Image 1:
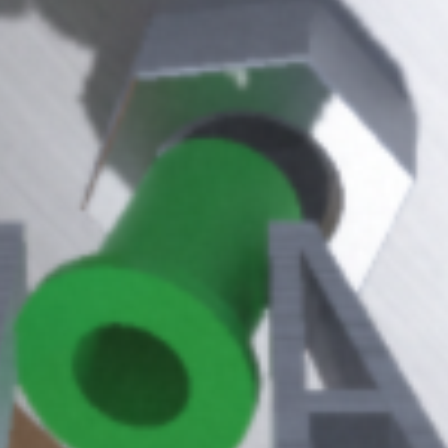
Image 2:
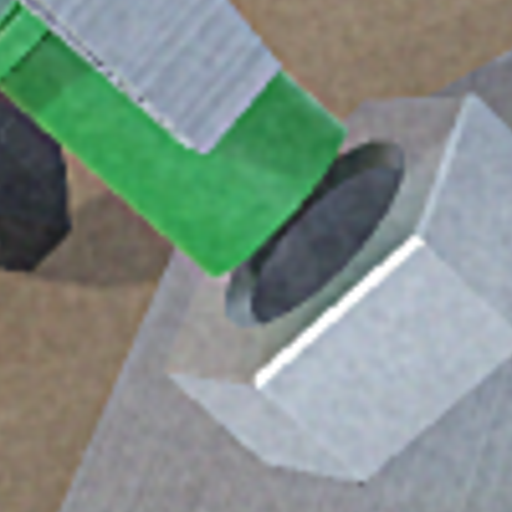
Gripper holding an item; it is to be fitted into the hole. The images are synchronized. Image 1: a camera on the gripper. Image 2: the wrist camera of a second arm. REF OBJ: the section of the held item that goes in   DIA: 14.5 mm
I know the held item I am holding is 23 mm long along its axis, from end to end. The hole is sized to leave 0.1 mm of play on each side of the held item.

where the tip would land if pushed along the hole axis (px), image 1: [224, 193]
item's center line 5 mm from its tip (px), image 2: [226, 156]
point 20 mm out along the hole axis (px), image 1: [221, 337]
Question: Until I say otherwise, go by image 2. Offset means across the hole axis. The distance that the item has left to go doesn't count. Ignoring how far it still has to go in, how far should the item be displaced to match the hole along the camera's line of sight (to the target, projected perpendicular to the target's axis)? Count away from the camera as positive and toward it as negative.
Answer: -1.9 mm
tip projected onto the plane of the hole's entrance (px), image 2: [304, 227]
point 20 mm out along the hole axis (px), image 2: [116, 47]
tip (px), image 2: [278, 202]
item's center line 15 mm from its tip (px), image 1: [165, 312]
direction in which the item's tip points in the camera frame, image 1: [0.29, -0.39, 0.88]
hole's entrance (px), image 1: [246, 195]
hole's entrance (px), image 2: [313, 232]
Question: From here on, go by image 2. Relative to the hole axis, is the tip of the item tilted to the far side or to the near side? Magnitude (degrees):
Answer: near side, 11°
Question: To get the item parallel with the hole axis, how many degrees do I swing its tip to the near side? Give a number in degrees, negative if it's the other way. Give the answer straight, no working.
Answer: -11
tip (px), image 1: [220, 211]
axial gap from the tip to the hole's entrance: 0.28 cm
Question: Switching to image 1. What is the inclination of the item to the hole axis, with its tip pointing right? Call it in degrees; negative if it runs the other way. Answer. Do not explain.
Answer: 11
